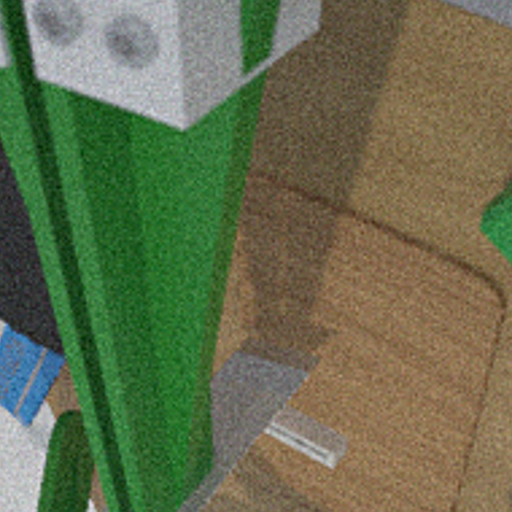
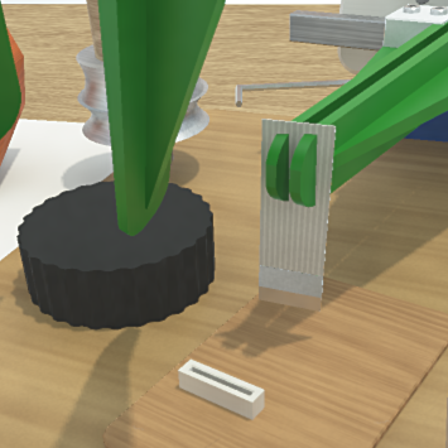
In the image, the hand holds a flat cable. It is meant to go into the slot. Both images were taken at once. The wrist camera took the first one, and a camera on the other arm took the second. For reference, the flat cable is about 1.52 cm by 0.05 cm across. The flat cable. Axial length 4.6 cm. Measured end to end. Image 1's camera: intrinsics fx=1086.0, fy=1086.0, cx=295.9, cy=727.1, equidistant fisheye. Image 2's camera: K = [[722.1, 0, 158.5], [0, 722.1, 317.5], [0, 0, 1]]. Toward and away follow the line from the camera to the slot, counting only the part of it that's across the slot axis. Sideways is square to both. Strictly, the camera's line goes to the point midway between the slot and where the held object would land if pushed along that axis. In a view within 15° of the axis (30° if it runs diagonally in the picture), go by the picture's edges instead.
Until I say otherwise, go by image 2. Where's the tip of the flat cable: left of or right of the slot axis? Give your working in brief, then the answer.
Tip at [289, 304], slot at [220, 379]
Gap along the axis ≈ 2.8 mm
Pushed straight in, it lands at [288, 314]
Its miss has a component of 68.5 px right
Scale that way ≈ 4.38 px/mm
Offset = 68.5 / 4.38 = 15.6 mm
Answer: Right
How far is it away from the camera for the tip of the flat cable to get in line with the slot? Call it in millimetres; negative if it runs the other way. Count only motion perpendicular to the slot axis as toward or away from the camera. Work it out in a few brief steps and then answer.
Image 2: tip at [289, 304], slot at [220, 379]
Image 1: tip at [284, 347], slot at [291, 438]
Let g be the gap along the axis, d the offset away from image 2's camera, and s the offset to the right in image 2
s ≈ 15.7 mm
In image 2 it looks 17.4 mm out along the axis: 0.77 g + 0.64 d - 0.04 s = 17.4
In image 1 it looks -11.3 mm out along the axis: 0.86 g - 0.29 d - 0.41 s = -11.3
Solving: g = 2.7 mm, d = 24.9 mm
Answer: -24.9
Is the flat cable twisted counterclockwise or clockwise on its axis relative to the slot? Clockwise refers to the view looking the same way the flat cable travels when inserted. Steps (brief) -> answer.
Across its tip, its midline runs from [259, 299] to [319, 310]
Matched to the slot, that would run from [262, 295] to [316, 315]
So it's rolled about 14° counterclockwise
Answer: Counterclockwise
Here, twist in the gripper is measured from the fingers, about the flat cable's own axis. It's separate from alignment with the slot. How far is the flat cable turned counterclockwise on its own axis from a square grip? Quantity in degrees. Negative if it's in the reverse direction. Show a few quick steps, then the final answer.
Across its tip, its midline runs from [259, 299] to [319, 310]
Square in the fingers, that would run from [262, 295] to [316, 315]
So it's rolled about 14° counterclockwise
Answer: 14
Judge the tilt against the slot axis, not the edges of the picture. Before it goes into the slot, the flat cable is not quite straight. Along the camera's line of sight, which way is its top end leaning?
Toward the camera
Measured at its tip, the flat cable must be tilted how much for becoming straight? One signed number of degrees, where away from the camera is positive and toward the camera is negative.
-2°
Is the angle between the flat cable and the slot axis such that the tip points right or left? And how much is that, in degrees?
Left, 1°
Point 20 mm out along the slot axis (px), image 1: [230, 509]
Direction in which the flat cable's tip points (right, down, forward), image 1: [0.53, -0.79, 0.30]
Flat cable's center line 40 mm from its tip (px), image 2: [296, 149]
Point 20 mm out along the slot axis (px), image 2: [217, 303]
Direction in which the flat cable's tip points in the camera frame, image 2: [0.07, 0.79, 0.60]
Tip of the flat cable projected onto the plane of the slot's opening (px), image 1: [293, 337]
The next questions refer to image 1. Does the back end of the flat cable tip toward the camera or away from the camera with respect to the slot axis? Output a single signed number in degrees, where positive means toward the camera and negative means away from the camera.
-1
